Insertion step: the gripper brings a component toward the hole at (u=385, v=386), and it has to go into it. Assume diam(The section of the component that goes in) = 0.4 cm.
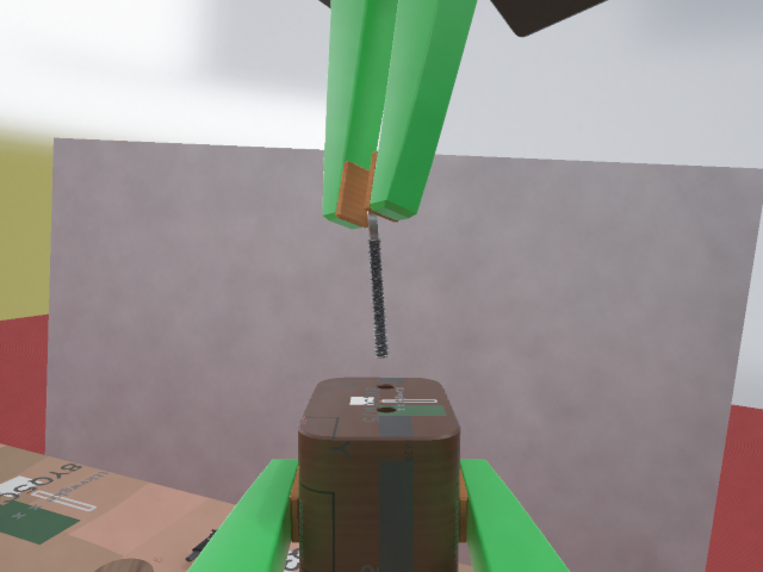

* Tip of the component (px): [382, 357]
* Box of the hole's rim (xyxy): [377, 384, 394, 388]
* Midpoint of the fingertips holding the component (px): [366, 219]
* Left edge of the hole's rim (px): [377, 386]
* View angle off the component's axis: 82°
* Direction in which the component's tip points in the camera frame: [0.07, 1.00, 0.01]
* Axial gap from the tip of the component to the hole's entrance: 5 mm
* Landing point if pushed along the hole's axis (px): [382, 377]
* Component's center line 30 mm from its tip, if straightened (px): [382, 244]
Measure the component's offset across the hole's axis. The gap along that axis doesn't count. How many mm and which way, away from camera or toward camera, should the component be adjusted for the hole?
9 mm toward the camera.
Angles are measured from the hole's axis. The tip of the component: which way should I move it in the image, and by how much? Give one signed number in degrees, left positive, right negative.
4°
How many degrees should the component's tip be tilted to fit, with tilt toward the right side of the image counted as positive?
-4°
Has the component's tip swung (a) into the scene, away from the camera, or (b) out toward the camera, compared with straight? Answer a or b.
b
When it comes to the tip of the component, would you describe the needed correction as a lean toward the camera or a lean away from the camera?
Away
